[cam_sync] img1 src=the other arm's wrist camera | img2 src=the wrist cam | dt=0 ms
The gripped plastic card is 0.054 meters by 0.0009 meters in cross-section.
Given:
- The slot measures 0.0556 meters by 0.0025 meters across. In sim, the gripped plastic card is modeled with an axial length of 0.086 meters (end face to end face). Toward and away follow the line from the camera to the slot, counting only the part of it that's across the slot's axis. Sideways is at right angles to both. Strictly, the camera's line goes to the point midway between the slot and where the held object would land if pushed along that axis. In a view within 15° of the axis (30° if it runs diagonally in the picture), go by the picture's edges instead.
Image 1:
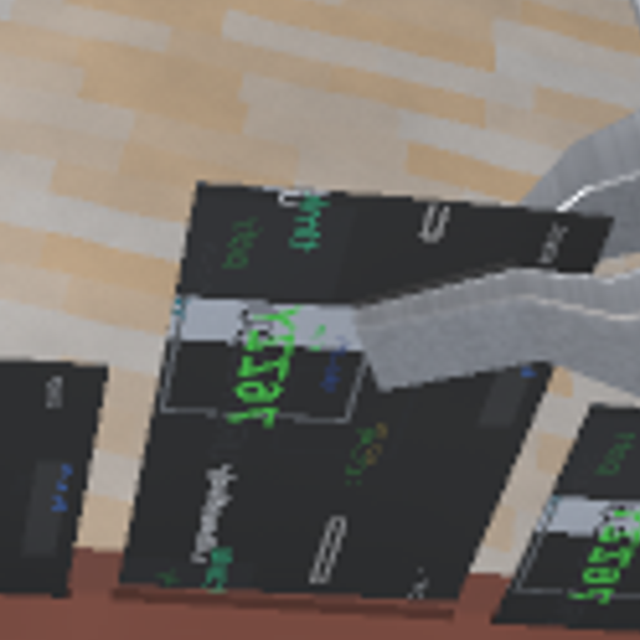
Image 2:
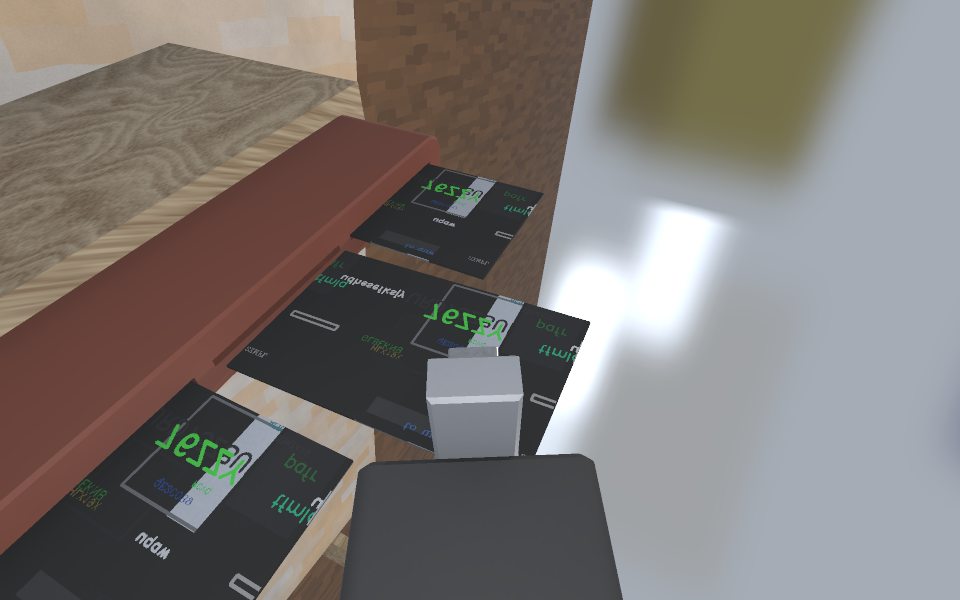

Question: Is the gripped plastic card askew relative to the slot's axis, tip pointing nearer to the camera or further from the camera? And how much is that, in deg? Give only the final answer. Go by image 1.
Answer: further, 2.1°
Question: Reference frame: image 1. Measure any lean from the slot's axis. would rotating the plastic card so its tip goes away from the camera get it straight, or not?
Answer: no
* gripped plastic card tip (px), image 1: x=289, y=592
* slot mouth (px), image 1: x=285, y=604
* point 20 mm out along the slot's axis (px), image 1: x=311, y=525
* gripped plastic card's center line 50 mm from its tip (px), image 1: x=354, y=384
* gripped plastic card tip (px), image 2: x=292, y=302
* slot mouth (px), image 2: x=284, y=299
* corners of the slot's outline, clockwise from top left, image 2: x=212, y=360, x=338, y=244, x=340, y=250, x=215, y=366
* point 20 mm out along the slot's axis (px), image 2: x=336, y=319
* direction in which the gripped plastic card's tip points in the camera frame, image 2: [-0.91, -0.27, 0.31]
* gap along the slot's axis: 3.3 mm
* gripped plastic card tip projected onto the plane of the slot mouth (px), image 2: x=283, y=299
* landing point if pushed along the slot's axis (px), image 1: x=285, y=604
